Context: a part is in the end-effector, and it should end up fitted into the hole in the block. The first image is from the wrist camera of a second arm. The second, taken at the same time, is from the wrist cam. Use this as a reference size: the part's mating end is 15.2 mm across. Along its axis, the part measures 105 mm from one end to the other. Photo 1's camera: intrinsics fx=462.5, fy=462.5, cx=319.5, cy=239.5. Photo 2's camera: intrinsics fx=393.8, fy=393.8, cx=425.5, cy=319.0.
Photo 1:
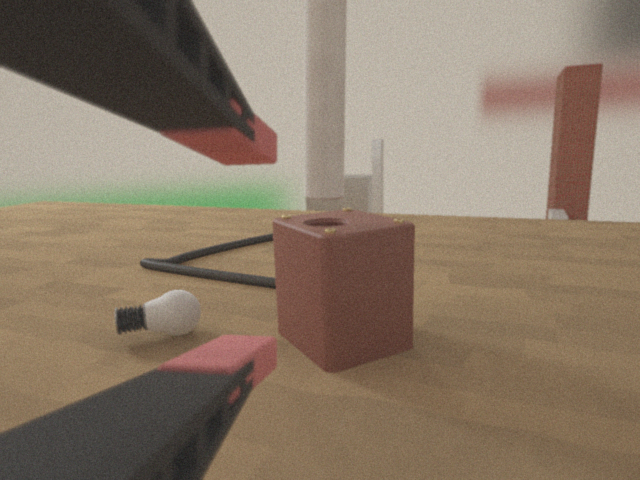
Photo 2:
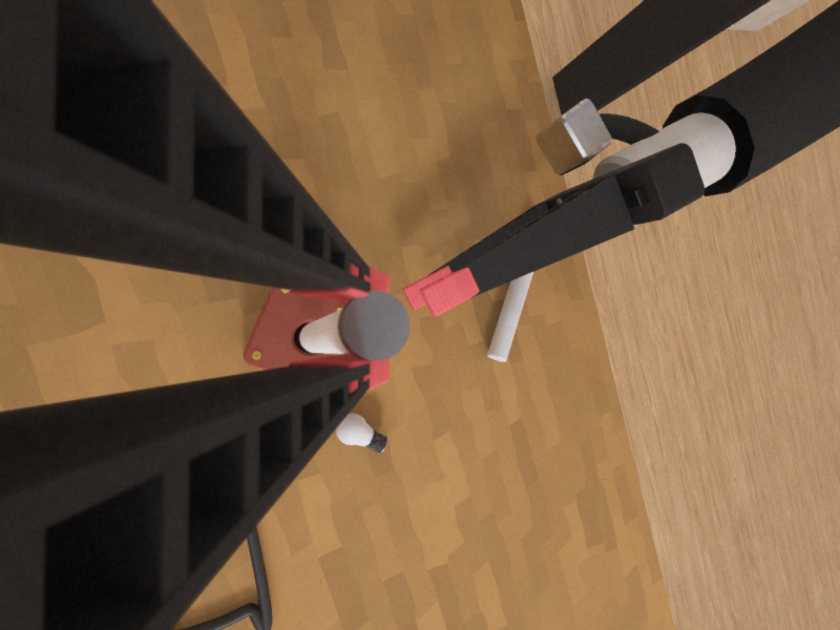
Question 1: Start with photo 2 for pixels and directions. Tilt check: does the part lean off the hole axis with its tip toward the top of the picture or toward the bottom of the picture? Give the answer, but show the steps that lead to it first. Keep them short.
Tip at (315, 337)
50 mm back along its center line: (335, 333)
If it were straight, that would be at (337, 337)
The difference has a component of 3.5 px toward the top of the picture
At about 2.6 px/mm, that's 3.5 / 2.6 = 1.3 mm
Its tail end leans asin(1.3 / 50) = 1° that way, so its tip points toward the bottom of the picture
Answer: Down
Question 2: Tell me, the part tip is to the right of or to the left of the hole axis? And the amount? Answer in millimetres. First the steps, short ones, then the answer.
Tip at (315, 337), hole at (310, 337)
Gap along the axis ≈ 9.6 mm
Pushed straight in, it lands at (312, 337)
Its miss has a component of 2.0 px right
Scale that way ≈ 1.97 px/mm
Offset = 2.0 / 1.97 = 1.0 mm
Answer: 1.0 mm right
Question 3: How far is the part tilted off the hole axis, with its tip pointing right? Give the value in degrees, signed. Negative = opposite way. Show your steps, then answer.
Tip at (315, 337)
50 mm back along its center line: (335, 333)
If it were straight, that would be at (337, 337)
The difference has a component of 2.3 px left
At about 2.6 px/mm, that's 2.3 / 2.6 = 0.9 mm
Its tail end leans asin(0.9 / 50) = 1° that way, so its tip points right
Answer: +1
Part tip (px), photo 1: (324, 197)
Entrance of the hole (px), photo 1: (326, 221)
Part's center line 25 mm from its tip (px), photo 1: (324, 131)
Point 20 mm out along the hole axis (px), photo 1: (325, 170)
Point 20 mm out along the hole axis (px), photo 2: (316, 337)
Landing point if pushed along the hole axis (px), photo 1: (325, 222)
